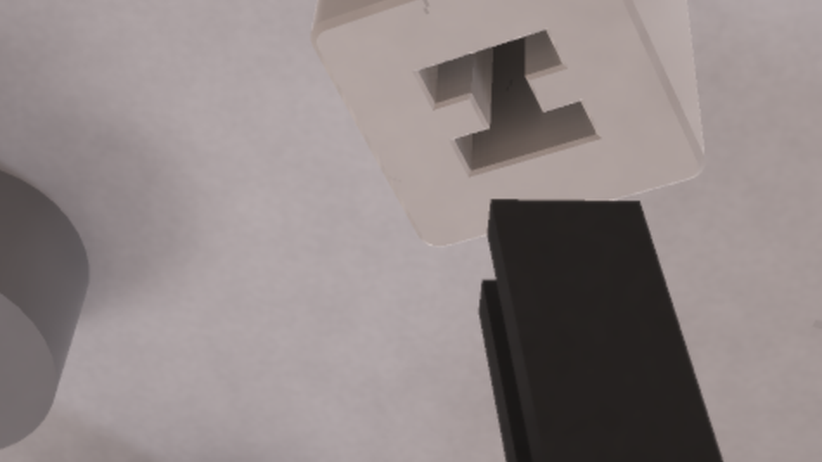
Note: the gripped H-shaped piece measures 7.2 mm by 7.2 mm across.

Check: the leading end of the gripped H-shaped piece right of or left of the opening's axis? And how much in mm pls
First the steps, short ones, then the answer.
Tip at (556, 254), opening at (507, 104)
Gap along the axis ≈ 12.0 mm
Pushed straight in, it lands at (555, 113)
Its miss has a component of 48.5 px right
Scale that way ≈ 18.53 px/mm
Offset = 48.5 / 18.53 = 2.6 mm
Answer: right, 2.6 mm

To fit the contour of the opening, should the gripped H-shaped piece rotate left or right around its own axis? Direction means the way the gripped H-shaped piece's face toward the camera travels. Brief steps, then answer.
Across its tip, its midline runs from (483, 253) to (629, 255)
Matched to the opening, that would run from (489, 279) to (625, 228)
So it's rolled about 28° right
Answer: left

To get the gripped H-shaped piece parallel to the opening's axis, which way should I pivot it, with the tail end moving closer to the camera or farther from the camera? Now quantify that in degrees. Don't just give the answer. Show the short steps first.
Tip at (556, 254)
10 mm back along its center line: (591, 394)
If it were straight, that would be at (557, 397)
The difference has a component of 2.2 px closer to the camera
At about 16.13 px/mm, that's 2.2 / 16.13 = 0.1 mm
Its tail end leans asin(0.1 / 10) = 1° that way, so its tip points farther from the camera
Answer: farther, 1 degree

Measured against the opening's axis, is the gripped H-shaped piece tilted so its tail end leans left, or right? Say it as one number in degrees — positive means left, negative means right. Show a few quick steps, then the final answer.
Tip at (556, 254)
10 mm back along its center line: (591, 394)
If it were straight, that would be at (557, 397)
The difference has a component of 33.9 px right
At about 22.74 px/mm, that's 33.9 / 22.74 = 1.5 mm
Its tail end leans asin(1.5 / 10) = 9° that way, so its tip points left
Answer: -9

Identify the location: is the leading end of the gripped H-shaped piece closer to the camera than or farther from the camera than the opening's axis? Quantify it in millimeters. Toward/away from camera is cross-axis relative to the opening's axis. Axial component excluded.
farther, 0.5 mm
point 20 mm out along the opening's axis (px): (499, 355)
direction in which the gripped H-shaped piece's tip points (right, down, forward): [0.05, -0.52, 0.85]
